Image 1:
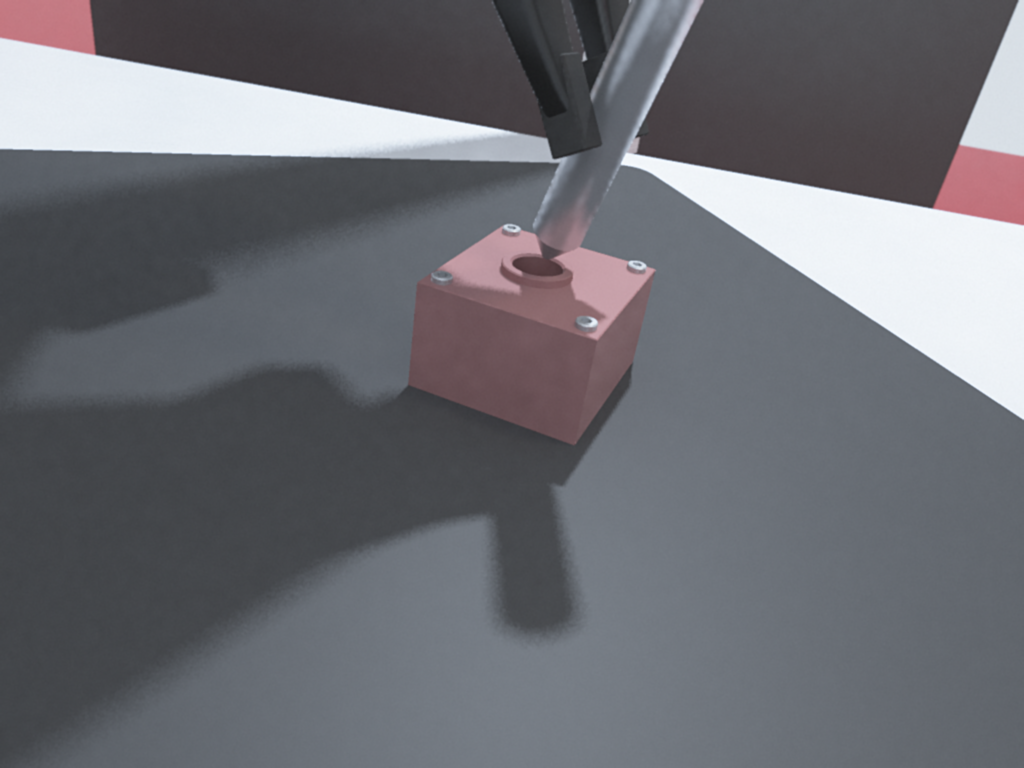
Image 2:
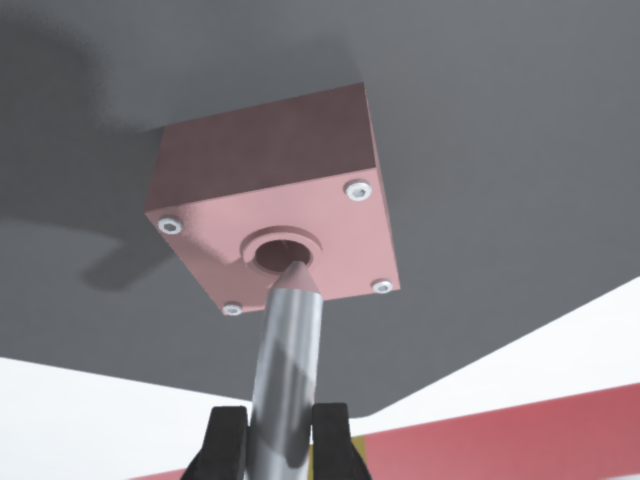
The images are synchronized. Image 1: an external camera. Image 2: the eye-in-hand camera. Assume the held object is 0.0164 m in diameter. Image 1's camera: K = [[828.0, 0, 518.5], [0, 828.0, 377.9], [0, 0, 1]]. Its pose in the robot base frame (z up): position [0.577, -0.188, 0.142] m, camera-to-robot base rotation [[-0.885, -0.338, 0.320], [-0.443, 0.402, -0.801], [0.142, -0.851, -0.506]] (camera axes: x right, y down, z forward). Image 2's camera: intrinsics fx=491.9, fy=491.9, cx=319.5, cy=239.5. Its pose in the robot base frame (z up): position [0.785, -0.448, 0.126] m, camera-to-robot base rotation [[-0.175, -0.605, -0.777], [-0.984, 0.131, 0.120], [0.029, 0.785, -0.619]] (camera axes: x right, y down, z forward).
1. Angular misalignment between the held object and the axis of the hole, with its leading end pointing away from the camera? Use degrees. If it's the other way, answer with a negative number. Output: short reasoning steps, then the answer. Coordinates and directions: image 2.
If it were straight, the held object would be seen about 54° from end-on
It's seen about 74° from end-on
Its tail end leans 74 - 54 = 20° farther from the camera, so its leading end points closer to the camera
=> -20

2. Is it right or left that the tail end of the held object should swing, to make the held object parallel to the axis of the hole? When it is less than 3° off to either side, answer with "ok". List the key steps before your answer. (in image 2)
Leading end at (298, 262)
50 mm back along its center line: (278, 445)
If it were straight, that would be at (298, 438)
The difference has a component of 20.4 px left
At about 4.06 px/mm, that's 20.4 / 4.06 = 5.0 mm
Its tail end leans asin(5.0 / 50) = 6° that way, so its leading end points right
=> right

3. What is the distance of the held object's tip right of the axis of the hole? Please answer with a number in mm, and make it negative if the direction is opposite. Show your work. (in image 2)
Leading end at (298, 262), hole at (282, 258)
Gap along the axis ≈ 1.8 mm
Pushed straight in, it lands at (298, 257)
Its miss has a component of 15.7 px right
Scale that way ≈ 3.37 px/mm
Offset = 15.7 / 3.37 = 4.7 mm
=> 4.7

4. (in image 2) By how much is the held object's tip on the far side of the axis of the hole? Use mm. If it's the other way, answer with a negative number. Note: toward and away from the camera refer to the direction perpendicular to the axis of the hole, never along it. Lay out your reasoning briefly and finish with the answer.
Image 2: leading end at (298, 262), hole at (282, 258)
Image 1: leading end at (546, 255), hole at (538, 264)
Let g be the gap along the axis, d the offset away from image 2's camera, and s the offset to the right in image 2
s ≈ 4.7 mm
In image 2 it looks 1.2 mm out along the axis: 0.81 g + 0.59 d - 0.01 s = 1.2
In image 1 it looks 3.2 mm out along the axis: 0.92 g - 0.22 d + 0.31 s = 3.2
Solving: g = 1.8 mm, d = -0.4 mm
=> -0.4
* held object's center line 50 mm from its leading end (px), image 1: (607, 125)
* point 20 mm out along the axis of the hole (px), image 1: (547, 205)
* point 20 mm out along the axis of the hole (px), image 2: (281, 317)
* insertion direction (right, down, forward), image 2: [-0.03, -0.79, 0.62]
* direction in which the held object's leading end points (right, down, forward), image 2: [0.09, -0.94, 0.33]
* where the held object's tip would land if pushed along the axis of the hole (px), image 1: (545, 261)
